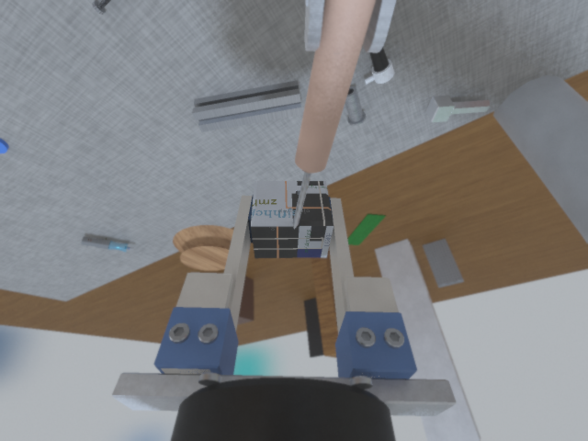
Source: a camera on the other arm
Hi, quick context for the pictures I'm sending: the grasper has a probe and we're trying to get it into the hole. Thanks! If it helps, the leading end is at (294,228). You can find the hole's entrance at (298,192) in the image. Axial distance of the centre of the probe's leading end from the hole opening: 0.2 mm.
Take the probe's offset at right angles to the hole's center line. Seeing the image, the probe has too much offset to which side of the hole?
The left

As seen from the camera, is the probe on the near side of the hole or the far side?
near

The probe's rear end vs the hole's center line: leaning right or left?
Right

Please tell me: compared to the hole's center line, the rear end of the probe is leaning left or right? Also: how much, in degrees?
Right, 6.8°

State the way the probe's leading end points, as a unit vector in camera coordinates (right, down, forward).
[-0.15, 0.64, 0.75]

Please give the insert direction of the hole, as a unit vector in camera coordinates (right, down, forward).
[-0.03, 0.65, 0.76]

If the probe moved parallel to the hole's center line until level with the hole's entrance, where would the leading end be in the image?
(294,229)
